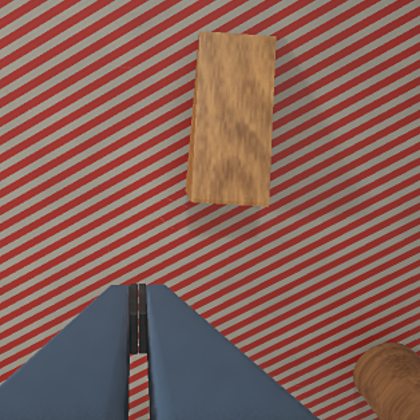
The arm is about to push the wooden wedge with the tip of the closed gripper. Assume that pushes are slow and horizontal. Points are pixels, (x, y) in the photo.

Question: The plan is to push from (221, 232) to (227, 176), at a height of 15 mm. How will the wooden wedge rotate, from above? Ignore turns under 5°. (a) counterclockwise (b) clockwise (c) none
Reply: c
